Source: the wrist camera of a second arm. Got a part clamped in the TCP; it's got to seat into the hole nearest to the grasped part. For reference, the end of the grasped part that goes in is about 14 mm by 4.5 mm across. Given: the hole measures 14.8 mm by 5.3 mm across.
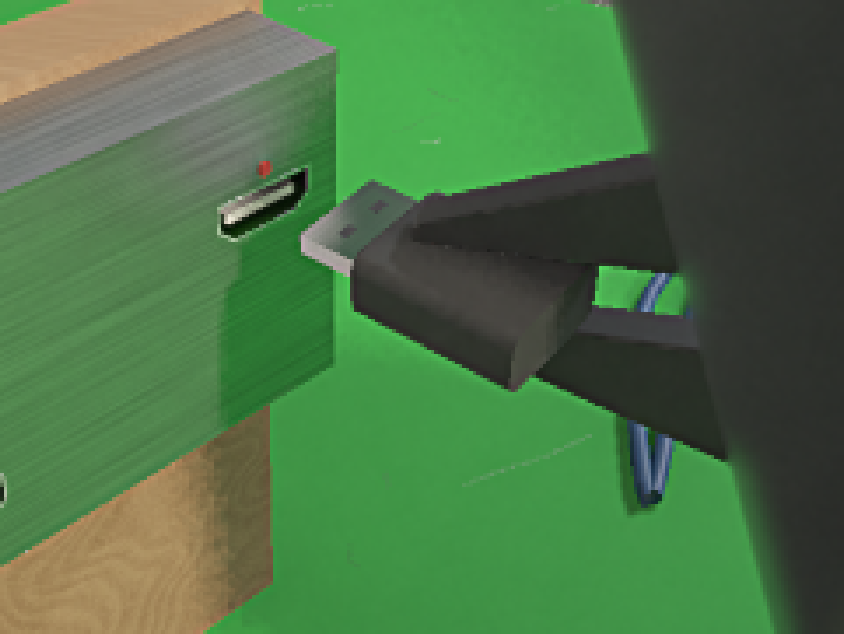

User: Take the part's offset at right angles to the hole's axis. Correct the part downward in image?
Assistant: Yes

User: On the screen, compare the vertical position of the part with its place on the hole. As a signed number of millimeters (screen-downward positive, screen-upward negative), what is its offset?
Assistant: -2.7 mm

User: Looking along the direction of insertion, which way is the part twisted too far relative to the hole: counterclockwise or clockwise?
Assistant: counterclockwise

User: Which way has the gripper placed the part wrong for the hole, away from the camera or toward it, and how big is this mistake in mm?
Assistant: Away from the camera, 3.3 mm.

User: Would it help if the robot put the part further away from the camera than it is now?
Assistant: No

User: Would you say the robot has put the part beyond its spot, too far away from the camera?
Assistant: Yes

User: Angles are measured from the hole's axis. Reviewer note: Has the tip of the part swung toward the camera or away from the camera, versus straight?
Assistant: The tip has swung 7.3° toward the camera.

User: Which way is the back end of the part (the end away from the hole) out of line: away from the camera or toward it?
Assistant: Away from the camera
